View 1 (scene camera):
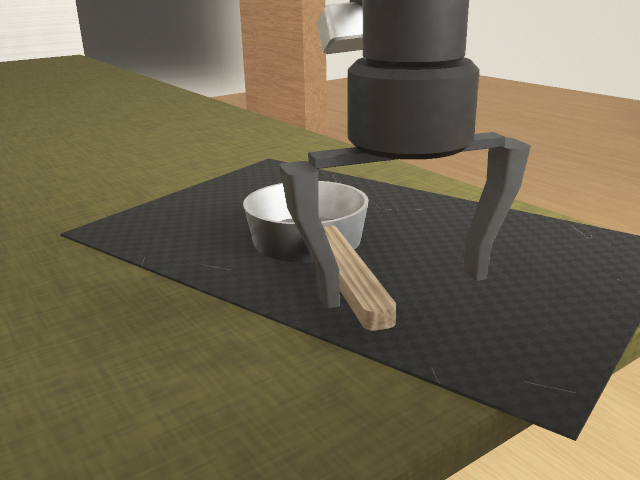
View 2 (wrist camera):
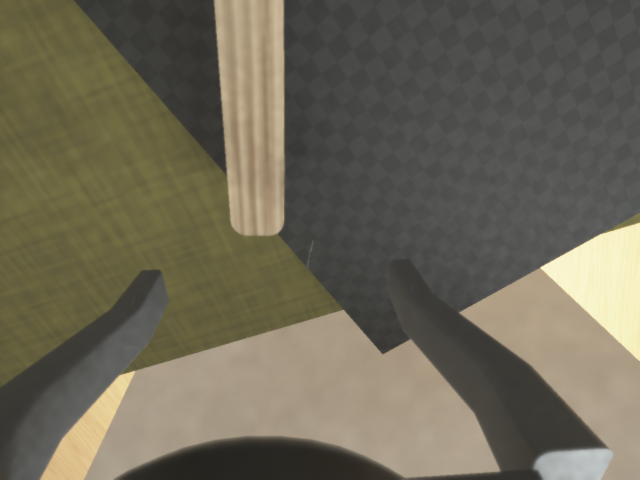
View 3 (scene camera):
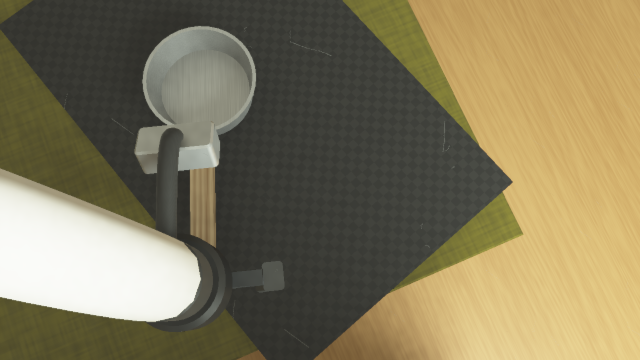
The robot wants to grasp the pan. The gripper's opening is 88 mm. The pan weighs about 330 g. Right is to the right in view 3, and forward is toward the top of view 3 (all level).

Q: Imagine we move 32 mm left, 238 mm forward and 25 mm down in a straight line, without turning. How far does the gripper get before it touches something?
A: About 163 mm
